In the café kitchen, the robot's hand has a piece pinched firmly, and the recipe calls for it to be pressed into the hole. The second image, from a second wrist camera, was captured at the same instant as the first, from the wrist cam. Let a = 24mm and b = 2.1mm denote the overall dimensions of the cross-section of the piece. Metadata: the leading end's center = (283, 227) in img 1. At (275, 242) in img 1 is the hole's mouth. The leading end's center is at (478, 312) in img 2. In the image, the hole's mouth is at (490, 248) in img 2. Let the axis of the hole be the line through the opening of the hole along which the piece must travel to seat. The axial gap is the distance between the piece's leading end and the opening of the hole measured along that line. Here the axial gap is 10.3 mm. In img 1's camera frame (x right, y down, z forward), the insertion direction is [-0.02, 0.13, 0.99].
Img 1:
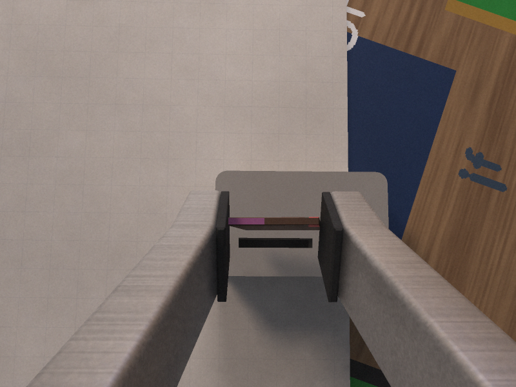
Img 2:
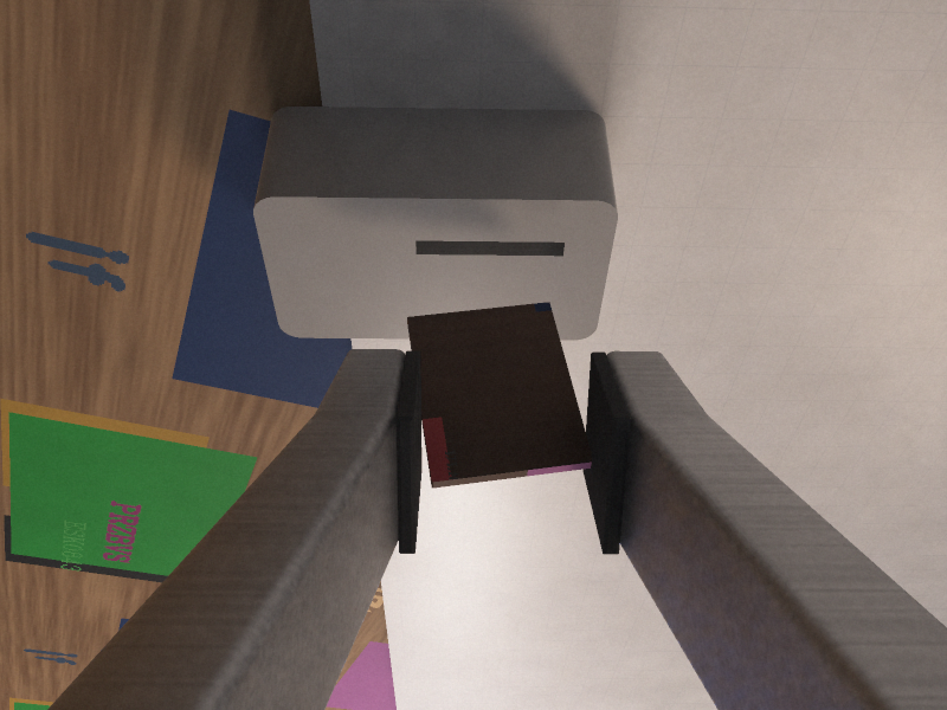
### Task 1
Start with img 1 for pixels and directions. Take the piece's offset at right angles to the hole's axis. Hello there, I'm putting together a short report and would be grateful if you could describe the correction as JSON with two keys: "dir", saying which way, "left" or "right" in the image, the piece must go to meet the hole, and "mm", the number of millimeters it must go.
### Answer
{"dir": "left", "mm": 1.9}

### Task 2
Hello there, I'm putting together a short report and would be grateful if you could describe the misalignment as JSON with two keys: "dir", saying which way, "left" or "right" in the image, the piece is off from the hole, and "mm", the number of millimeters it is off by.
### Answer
{"dir": "right", "mm": 1.9}

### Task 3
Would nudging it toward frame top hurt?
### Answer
Yes

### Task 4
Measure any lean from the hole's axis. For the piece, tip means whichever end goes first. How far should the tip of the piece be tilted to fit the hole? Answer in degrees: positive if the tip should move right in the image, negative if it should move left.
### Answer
-9°

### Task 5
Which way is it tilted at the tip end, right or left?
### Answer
right
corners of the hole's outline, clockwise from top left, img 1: (238, 237), (312, 238), (312, 247), (238, 247)
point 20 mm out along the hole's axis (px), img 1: (279, 240)
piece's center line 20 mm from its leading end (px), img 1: (277, 223)
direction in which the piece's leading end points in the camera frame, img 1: [0.13, 0.11, 0.99]
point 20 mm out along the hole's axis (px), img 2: (491, 340)
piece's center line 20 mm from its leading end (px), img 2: (499, 409)
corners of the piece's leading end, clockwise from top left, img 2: (406, 316), (549, 301), (548, 309), (407, 324)
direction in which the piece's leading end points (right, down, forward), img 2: [-0.16, -0.77, 0.62]
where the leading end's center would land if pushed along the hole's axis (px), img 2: (478, 267)
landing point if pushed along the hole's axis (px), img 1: (281, 229)

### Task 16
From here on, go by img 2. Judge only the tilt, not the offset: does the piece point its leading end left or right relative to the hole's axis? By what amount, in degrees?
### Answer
9° left

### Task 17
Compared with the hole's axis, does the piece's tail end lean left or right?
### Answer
right
